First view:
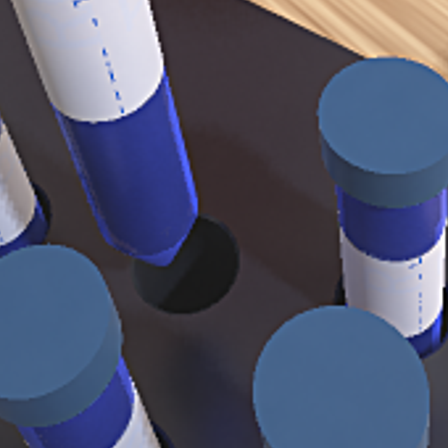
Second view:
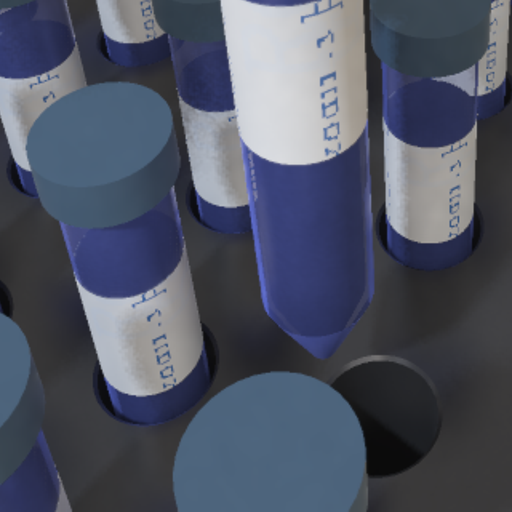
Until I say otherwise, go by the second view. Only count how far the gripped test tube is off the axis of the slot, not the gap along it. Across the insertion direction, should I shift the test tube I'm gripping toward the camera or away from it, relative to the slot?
I should shift it toward the camera.

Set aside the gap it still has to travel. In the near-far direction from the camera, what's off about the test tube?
It's too far from the camera.

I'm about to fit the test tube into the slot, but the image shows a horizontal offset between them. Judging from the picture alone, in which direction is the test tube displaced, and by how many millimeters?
Left, 7.0 mm.
